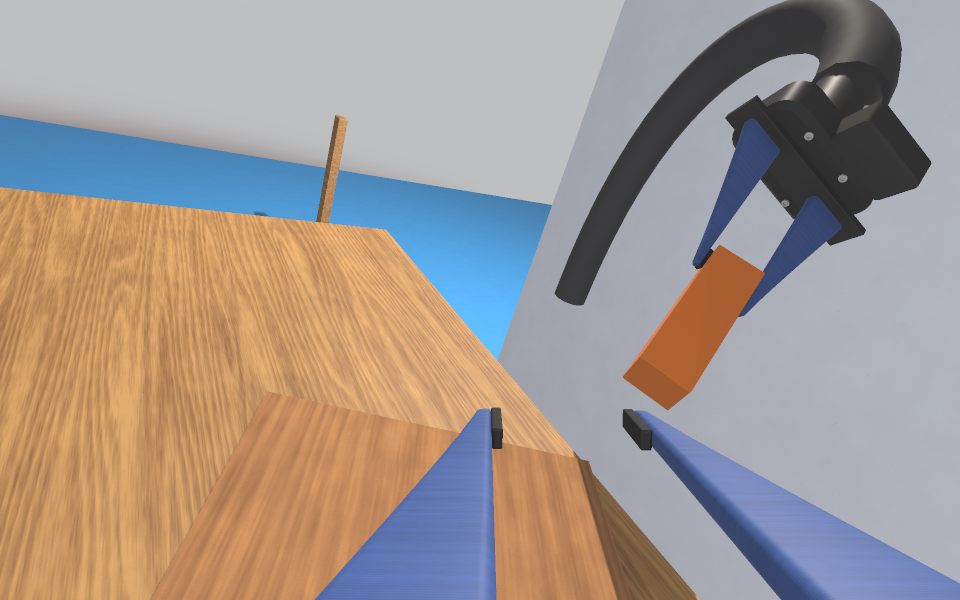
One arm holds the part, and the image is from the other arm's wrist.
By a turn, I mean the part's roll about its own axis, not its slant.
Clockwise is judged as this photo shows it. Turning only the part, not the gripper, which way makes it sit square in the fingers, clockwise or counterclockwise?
clockwise
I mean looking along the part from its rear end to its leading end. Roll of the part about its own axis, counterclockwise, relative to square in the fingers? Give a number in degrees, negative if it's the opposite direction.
-23
